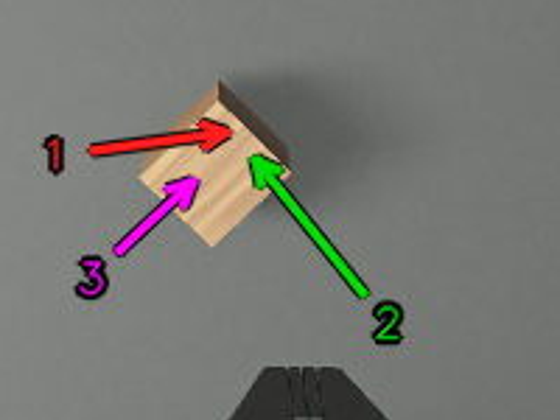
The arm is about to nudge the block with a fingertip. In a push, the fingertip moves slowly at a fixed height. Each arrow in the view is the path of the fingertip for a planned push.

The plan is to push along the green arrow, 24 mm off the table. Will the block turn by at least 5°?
Yes
